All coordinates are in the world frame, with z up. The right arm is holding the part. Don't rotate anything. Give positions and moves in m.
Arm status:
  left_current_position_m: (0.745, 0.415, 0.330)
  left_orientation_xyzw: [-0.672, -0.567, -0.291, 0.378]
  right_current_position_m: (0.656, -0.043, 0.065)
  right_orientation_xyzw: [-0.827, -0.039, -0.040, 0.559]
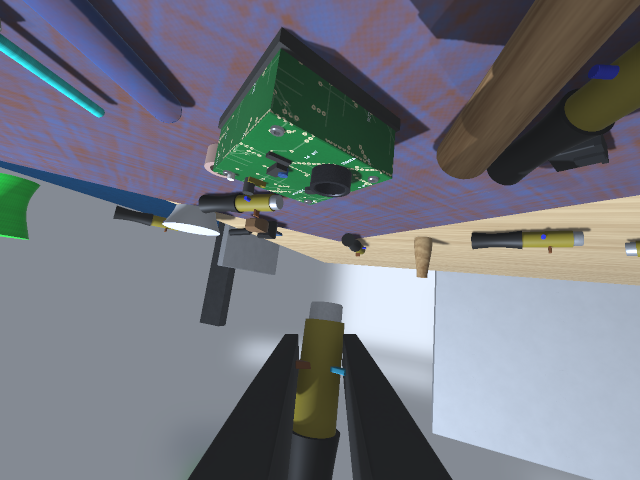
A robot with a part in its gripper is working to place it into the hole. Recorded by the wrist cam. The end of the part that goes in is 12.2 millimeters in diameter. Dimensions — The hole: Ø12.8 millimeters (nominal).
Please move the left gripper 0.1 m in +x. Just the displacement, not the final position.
(0.100, 0.000, 0.000)
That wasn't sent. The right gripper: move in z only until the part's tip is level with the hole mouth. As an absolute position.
(0.656, -0.043, 0.020)
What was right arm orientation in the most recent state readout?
[-0.827, -0.039, -0.040, 0.559]
